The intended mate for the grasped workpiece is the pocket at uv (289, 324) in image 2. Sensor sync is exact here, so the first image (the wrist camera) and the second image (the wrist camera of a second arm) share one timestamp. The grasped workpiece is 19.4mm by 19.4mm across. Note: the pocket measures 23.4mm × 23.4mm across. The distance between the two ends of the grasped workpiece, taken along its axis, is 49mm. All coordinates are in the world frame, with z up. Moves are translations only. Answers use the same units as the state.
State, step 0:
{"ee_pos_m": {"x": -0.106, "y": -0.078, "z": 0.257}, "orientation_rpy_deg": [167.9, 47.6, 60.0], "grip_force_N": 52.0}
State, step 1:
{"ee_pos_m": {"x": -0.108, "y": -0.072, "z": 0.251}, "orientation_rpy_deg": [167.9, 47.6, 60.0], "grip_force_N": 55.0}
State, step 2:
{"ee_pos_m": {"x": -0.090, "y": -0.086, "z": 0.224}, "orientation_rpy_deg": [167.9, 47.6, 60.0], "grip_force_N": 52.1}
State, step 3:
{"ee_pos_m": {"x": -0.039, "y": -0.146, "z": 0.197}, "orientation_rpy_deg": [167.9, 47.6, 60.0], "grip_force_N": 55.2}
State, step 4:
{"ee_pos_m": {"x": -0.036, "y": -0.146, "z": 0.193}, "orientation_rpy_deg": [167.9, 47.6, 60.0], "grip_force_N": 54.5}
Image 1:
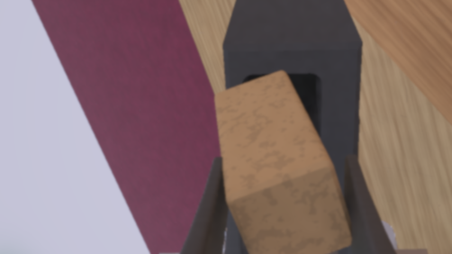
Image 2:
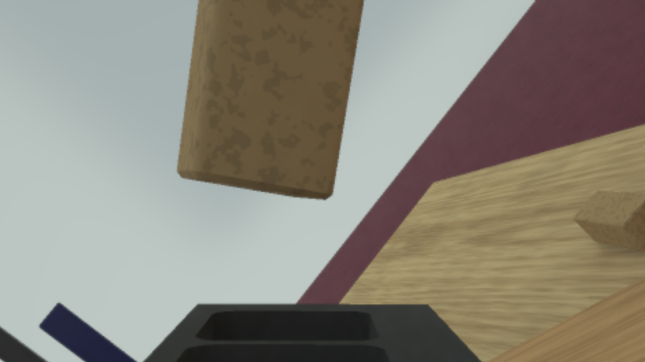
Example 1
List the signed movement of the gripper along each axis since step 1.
{"x": 0.072, "y": -0.074, "z": -0.058}
